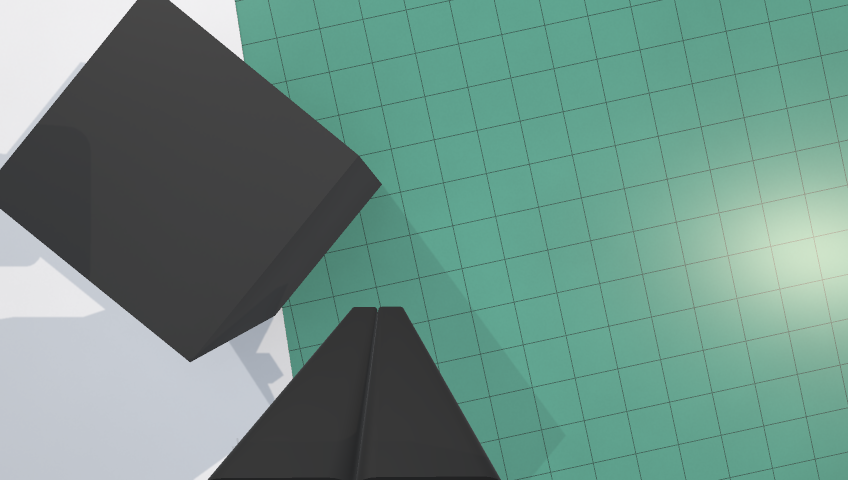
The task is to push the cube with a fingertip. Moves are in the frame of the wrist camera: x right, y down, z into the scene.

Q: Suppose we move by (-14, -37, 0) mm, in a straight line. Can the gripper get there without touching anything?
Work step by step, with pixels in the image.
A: Path of the gripper's tip: (380, 333) to (319, 174)
Height above the table: 55 mm to 55 mm
After 25 mm, a finger hits the cube at (312, 211).
Answer: No
